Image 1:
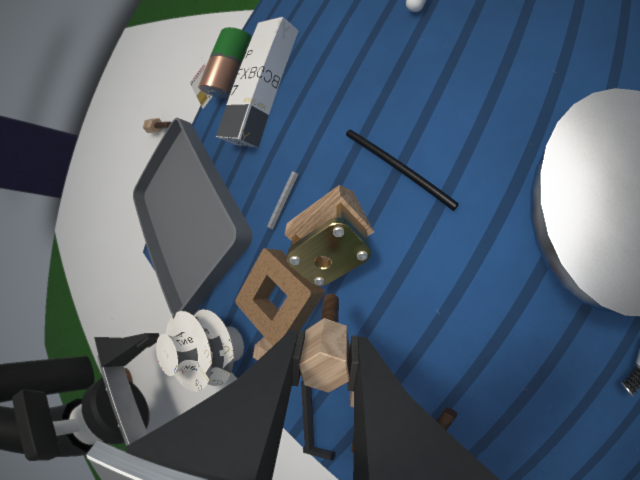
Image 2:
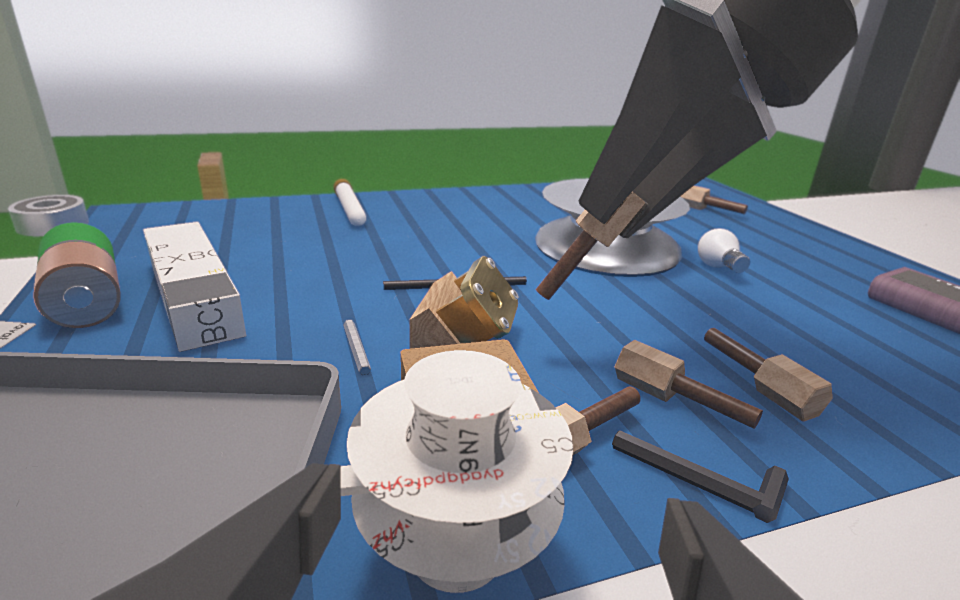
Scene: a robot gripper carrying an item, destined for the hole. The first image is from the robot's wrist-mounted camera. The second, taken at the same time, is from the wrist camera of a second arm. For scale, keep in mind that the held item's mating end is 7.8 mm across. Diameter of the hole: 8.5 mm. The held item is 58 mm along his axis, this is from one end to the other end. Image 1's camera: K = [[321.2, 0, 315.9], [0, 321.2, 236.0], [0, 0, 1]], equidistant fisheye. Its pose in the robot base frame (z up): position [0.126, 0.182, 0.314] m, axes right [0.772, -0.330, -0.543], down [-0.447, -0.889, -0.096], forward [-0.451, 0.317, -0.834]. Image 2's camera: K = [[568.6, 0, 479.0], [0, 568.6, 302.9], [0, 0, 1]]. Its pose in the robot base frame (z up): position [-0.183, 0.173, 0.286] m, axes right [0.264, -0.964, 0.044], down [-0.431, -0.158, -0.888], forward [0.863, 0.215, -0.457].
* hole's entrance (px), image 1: (323, 262)
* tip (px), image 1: (331, 300)
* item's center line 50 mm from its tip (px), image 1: (325, 360)
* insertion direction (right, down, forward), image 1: [0.05, -0.60, 0.80]
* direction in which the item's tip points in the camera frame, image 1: [0.08, -0.26, 0.96]
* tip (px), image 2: (542, 294)
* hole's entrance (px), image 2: (495, 298)
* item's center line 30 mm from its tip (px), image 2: (585, 241)
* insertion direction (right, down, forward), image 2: [-0.78, 0.46, 0.41]
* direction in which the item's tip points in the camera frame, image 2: [-0.59, 0.76, 0.27]
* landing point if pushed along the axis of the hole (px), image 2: (506, 315)
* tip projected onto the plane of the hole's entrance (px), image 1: (331, 273)

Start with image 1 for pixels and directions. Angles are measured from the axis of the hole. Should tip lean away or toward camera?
toward

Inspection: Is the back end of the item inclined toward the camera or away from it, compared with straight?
The back end is inclined 22° toward the camera.

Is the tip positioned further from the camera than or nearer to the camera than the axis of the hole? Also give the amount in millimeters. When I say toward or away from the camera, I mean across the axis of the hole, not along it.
further, 7.6 mm

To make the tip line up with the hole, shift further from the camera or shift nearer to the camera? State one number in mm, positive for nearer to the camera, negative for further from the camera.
7.6

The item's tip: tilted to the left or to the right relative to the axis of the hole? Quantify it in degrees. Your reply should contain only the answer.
right, 2°
